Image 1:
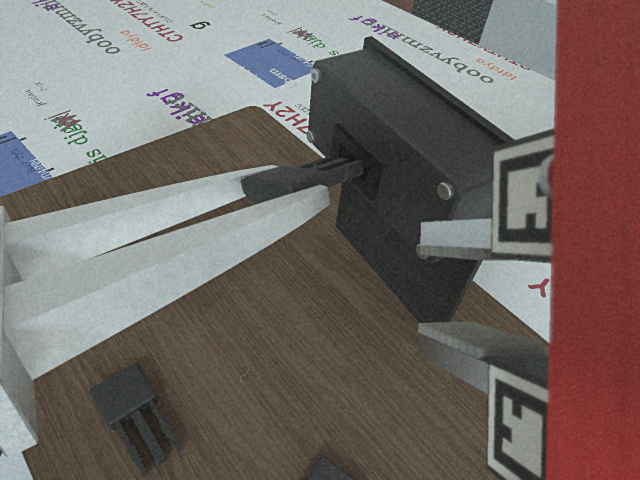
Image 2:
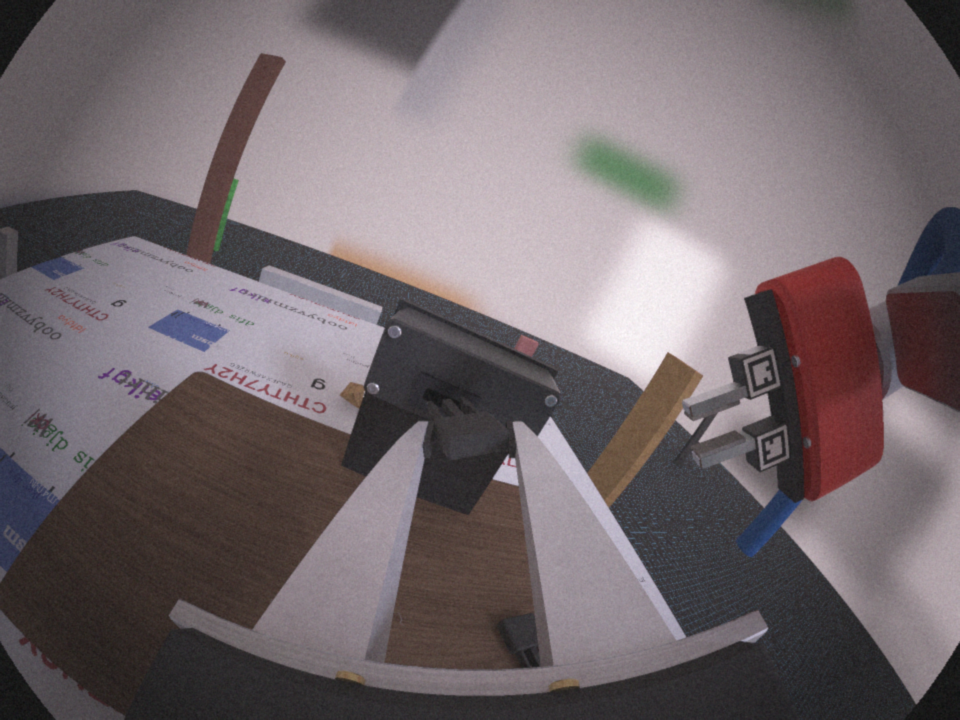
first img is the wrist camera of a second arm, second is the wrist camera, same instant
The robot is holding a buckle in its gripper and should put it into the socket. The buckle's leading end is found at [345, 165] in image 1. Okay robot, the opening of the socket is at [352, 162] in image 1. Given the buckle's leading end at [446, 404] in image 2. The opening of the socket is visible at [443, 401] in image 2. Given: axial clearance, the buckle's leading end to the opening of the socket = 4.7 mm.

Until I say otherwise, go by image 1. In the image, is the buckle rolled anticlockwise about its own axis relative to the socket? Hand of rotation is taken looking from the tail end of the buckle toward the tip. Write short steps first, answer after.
Across its tip, its midline runs from [345, 158] to [345, 172]
Matched to the socket, that would run from [347, 159] to [343, 171]
So it's rolled about 25° anticlockwise
So: Yes

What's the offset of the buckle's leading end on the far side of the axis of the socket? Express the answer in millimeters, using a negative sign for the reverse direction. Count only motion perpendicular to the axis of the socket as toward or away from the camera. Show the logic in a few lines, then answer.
Image 1: tip at [345, 165], socket at [352, 162]
Image 2: tip at [446, 404], socket at [443, 401]
Let g be the gap along the axis, d the offset away from image 1's camera, and s the offset downward in image 1
s ≈ 0.1 mm
In image 1 it looks 3.1 mm out along the axis: 0.86 g + 0.52 d = 3.1
In image 2 it looks 1.6 mm across the axis (right is positive): -0.82 d + 0.57 s = 1.6
Solving: g = 4.7 mm, d = -1.9 mm
So: -1.9

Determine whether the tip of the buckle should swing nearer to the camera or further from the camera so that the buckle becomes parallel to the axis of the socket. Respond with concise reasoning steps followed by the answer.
If it were straight, the buckle would be seen about 60° from end-on
It's seen about 38° from end-on
Its tail end leans 60 - 38 = 22° nearer to the camera, so its tip points further from the camera
So: Nearer
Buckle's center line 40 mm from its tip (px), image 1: [280, 187]
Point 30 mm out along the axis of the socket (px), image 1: [292, 184]
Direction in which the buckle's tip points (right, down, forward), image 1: [0.63, -0.31, 0.71]
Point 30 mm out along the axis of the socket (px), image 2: [436, 433]
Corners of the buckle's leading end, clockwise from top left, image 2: [427, 401], [463, 396], [464, 408], [428, 413]
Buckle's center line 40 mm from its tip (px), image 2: [472, 437]
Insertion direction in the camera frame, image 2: [0.00, -0.34, 0.94]
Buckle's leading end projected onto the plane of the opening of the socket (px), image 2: [447, 400]
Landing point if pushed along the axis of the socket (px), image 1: [354, 162]

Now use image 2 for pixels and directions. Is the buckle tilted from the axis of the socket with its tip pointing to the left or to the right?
Left

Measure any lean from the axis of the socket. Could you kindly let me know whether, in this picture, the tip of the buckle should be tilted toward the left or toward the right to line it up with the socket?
The tip should be tilted toward the right.

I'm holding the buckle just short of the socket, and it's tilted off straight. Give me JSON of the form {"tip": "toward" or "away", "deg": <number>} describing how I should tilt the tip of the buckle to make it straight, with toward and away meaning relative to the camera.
{"tip": "toward", "deg": 13}
